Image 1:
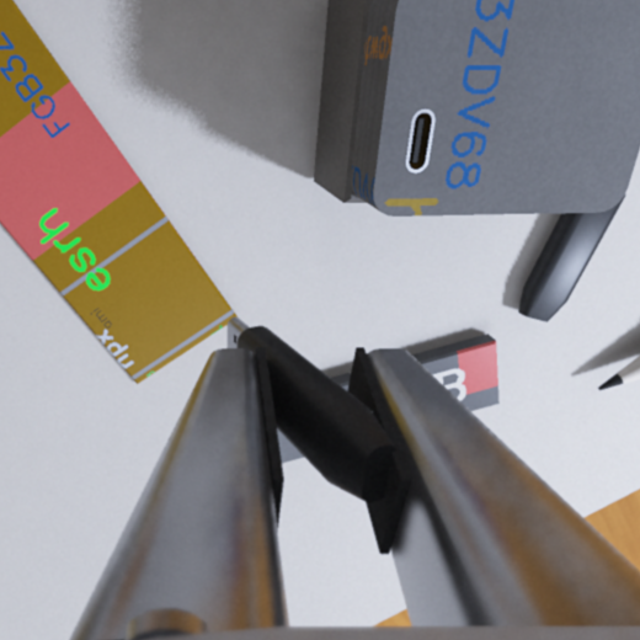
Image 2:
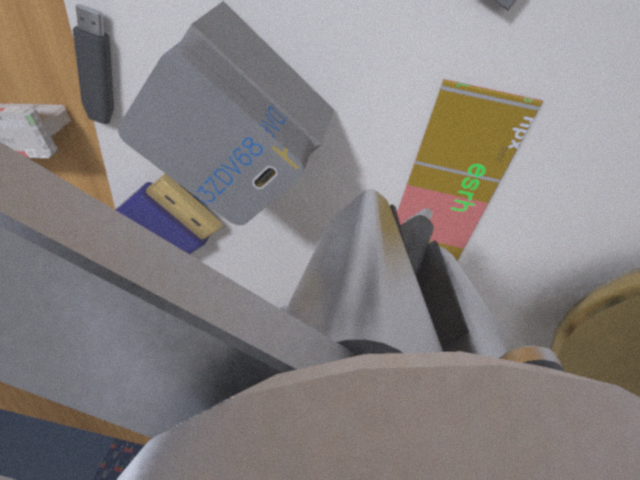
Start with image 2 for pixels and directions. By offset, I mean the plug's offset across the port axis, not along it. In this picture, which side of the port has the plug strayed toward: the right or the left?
It has strayed toward the right.
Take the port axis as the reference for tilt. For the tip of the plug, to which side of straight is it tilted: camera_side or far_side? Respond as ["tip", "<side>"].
["tip", "far_side"]
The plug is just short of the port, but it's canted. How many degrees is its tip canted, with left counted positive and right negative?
-14°
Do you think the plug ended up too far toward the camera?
Yes
